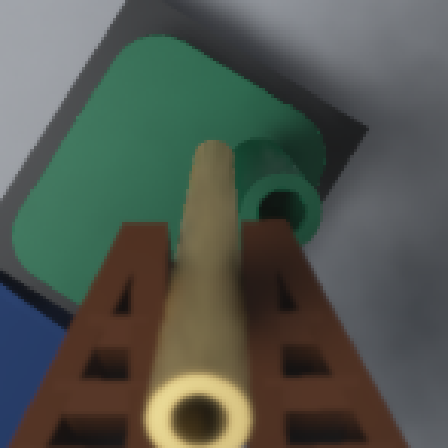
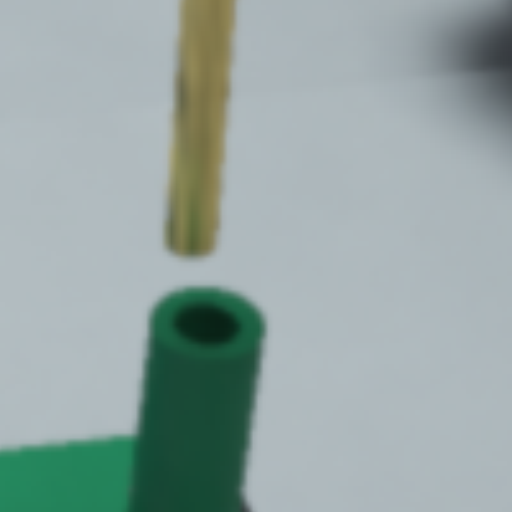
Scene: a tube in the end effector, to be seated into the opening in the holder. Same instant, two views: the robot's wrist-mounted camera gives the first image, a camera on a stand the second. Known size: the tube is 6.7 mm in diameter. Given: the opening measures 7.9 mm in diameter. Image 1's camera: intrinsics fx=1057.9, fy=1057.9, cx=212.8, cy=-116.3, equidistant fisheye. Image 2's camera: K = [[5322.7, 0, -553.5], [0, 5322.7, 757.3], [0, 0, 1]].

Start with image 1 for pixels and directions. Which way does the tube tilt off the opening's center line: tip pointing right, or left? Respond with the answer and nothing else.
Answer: Right
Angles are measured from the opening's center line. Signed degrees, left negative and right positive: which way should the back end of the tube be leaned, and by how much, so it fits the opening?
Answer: +3°
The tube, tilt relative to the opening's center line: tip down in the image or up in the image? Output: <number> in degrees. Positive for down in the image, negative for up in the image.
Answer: 0
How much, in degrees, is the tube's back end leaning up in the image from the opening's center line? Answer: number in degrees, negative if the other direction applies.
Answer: 0
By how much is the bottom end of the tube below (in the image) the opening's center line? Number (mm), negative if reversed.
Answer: -10
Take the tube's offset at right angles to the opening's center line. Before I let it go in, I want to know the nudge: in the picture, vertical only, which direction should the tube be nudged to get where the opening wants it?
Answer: Down
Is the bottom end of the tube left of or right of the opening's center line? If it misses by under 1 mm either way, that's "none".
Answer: Left
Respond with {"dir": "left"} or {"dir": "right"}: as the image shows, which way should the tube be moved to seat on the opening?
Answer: {"dir": "right"}
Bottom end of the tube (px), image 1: [213, 158]
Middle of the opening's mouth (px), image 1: [281, 212]
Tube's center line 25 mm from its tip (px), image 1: [212, 182]
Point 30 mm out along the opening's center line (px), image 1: [302, 250]
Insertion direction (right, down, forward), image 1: [-0.04, 0.12, 0.99]
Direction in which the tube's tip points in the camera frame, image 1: [0.01, 0.12, 0.99]
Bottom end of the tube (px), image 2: [190, 243]
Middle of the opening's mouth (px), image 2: [207, 322]
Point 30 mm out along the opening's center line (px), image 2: [233, 123]
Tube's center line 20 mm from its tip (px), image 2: [200, 109]
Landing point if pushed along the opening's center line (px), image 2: [190, 245]
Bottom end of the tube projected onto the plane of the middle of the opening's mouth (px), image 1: [213, 158]
